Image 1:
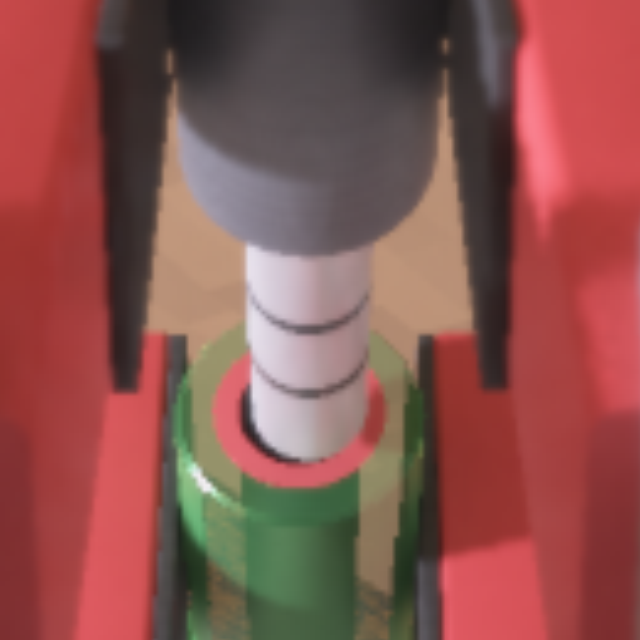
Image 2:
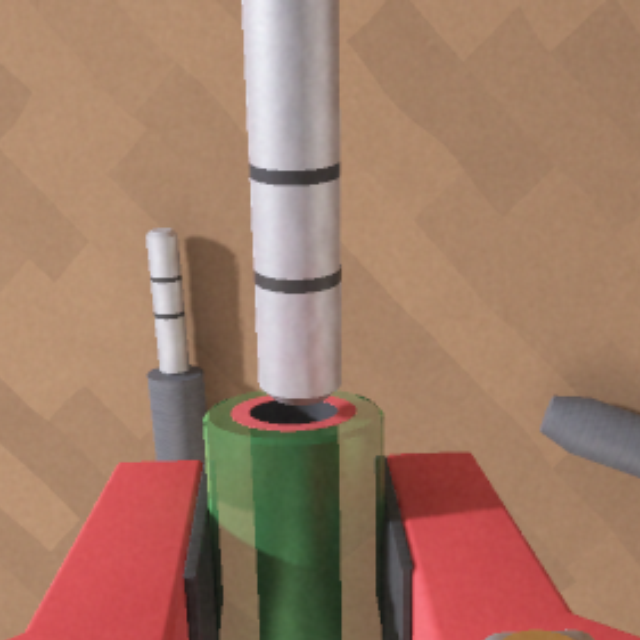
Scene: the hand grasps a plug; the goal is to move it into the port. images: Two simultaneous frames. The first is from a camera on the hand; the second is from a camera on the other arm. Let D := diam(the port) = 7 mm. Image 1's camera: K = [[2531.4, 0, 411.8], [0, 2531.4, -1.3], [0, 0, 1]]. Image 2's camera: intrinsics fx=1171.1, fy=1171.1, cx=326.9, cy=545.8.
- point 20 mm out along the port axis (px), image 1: [297, 206]
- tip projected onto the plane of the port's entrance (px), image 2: [301, 416]
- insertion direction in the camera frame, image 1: [-0.03, 0.65, 0.76]
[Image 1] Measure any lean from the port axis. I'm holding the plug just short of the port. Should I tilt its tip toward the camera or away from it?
Toward the camera.
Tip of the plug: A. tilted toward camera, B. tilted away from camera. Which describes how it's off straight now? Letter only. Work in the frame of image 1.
B
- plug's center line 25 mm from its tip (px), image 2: [291, 43]
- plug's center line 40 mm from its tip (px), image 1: [308, 24]
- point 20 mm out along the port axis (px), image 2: [284, 143]
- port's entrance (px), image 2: [293, 411]
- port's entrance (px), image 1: [299, 411]
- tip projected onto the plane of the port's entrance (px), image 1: [309, 430]
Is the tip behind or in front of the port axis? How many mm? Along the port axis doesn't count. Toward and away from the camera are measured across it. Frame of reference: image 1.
in front, 1.2 mm
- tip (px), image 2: [300, 393]
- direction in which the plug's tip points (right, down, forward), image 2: [0.01, 0.86, 0.50]
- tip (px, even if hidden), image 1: [309, 413]
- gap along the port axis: 1.8 mm
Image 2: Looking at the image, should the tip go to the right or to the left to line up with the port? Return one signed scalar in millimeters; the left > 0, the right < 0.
0.6
